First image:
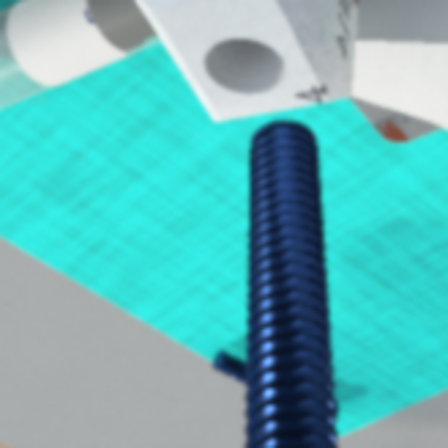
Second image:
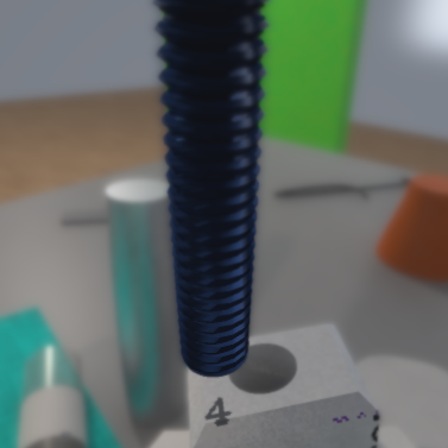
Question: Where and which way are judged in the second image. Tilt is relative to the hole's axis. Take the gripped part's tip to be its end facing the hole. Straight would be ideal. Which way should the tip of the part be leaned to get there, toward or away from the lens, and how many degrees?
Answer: Toward the lens, 9°
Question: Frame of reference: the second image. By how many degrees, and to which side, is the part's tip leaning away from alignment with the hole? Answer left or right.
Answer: 6 degrees, left
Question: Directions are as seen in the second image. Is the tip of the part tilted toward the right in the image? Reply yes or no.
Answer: no
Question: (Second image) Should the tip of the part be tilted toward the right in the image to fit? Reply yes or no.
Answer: yes
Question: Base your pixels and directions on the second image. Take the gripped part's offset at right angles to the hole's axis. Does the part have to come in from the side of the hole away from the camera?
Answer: No
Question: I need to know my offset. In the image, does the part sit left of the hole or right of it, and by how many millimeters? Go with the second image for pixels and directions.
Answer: Left of it, 5.5 mm
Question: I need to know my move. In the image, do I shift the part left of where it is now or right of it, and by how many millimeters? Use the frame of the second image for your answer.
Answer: Right of it, 5.5 mm
